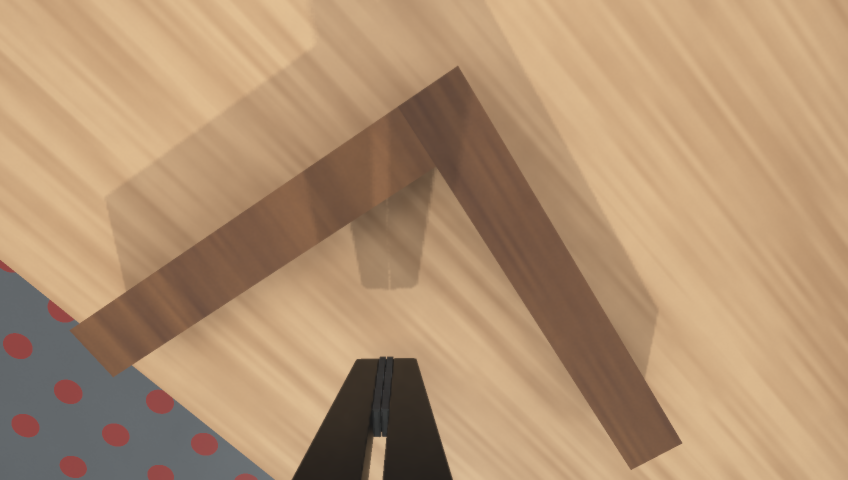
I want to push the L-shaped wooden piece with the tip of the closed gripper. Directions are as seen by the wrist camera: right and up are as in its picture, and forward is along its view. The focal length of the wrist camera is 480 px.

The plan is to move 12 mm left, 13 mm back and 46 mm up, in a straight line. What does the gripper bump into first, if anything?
The L-shaped wooden piece
